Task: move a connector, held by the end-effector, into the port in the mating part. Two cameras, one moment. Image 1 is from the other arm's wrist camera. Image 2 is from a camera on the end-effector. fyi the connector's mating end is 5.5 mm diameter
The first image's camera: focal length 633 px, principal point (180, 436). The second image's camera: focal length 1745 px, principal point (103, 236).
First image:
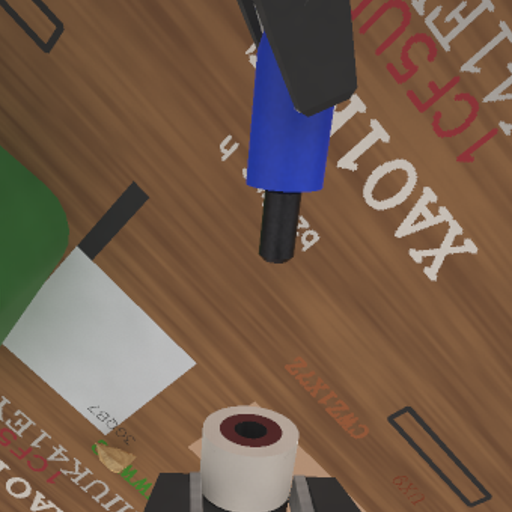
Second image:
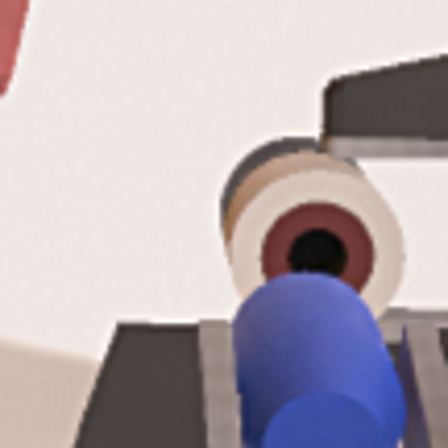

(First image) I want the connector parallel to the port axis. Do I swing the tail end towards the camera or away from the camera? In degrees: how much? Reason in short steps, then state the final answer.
Leading end at (275, 260)
20 mm back along its center line: (291, 117)
If it were straight, that would be at (292, 117)
The difference has a component of 0.6 px away from the camera
At about 0.75 px/mm, that's 0.6 / 0.75 = 0.8 mm
Its tail end leans asin(0.8 / 20) = 2° that way, so its leading end points towards the camera
So: towards, 2°
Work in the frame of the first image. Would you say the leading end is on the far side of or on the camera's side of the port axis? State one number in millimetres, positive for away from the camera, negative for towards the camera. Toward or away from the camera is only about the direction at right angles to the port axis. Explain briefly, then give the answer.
The first image: leading end at (275, 260), port at (250, 429)
The second image: leading end at (296, 312), port at (317, 257)
Let g be the gap along the axis, d the offset away from the first image's camera, and s the offset to the right in the first image
s ≈ 0.7 mm
In the first image it looks 26.8 mm out along the axis: 0.85 g + 0.52 d = 26.8
In the second image it looks -3.4 mm across the axis (right is positive): -0.8 d + 0.6 s = -3.4
Solving: g = 28.6 mm, d = 4.8 mm
So: +4.8
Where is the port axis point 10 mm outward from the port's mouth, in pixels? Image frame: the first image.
(256, 378)
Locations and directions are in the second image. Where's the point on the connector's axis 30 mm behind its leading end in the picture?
(319, 426)
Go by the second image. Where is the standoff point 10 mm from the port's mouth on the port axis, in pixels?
(328, 280)
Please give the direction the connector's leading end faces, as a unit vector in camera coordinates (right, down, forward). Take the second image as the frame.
[0.06, -0.20, 0.98]
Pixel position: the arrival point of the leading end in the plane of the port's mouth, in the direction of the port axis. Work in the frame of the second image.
(270, 240)
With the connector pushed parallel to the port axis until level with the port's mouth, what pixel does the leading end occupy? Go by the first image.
(256, 416)
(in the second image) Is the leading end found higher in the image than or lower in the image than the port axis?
higher
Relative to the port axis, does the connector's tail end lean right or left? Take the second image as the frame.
left
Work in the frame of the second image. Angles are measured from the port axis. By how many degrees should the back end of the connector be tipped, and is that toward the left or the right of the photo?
2°, toward the right.
